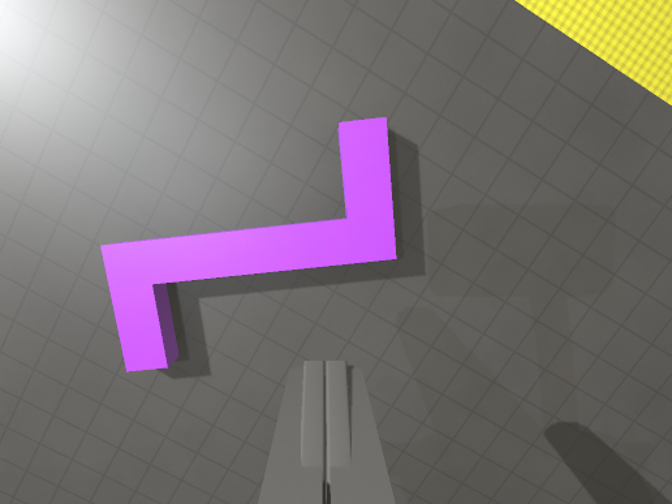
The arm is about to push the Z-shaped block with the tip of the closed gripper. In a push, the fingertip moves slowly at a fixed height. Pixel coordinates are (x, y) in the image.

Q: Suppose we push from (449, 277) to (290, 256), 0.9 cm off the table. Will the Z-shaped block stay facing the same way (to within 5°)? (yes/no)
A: no
